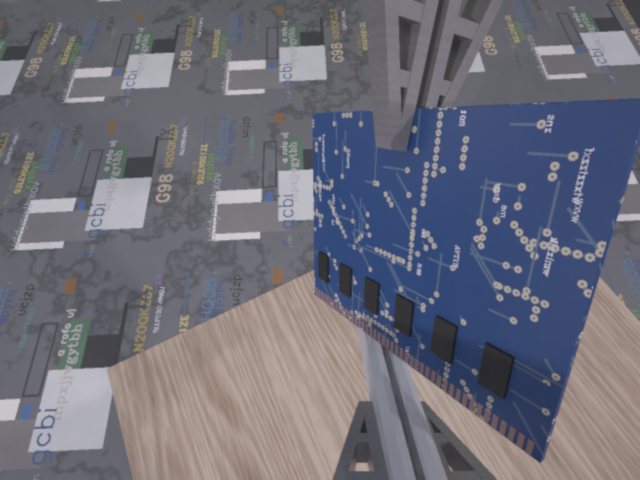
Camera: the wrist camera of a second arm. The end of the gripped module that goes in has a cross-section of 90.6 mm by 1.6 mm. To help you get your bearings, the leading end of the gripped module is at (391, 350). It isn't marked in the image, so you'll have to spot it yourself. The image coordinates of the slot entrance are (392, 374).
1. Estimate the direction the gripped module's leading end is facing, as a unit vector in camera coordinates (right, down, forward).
[0.00, 0.94, 0.35]

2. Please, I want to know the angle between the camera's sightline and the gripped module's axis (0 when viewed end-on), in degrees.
55

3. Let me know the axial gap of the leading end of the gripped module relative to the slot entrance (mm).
6.1

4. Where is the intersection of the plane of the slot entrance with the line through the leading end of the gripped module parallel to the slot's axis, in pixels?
(390, 366)

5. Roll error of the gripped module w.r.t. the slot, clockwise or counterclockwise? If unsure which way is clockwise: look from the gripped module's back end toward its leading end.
counterclockwise

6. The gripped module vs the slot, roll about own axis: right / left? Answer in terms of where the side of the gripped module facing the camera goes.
right

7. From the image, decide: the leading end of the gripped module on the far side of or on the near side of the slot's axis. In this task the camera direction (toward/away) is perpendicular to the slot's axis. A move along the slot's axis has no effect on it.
far side

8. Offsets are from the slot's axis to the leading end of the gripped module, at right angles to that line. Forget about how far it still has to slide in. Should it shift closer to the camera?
Yes

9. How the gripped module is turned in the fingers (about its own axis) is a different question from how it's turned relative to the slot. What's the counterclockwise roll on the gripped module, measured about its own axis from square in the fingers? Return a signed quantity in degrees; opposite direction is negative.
7

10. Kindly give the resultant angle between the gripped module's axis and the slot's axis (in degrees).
0
